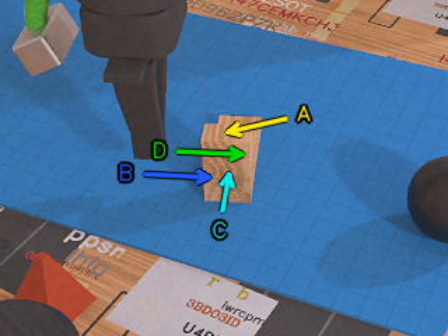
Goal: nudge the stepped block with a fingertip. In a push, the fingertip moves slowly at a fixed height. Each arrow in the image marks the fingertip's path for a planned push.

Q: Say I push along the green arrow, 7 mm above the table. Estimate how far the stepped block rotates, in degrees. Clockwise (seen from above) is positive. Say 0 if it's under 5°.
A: 45
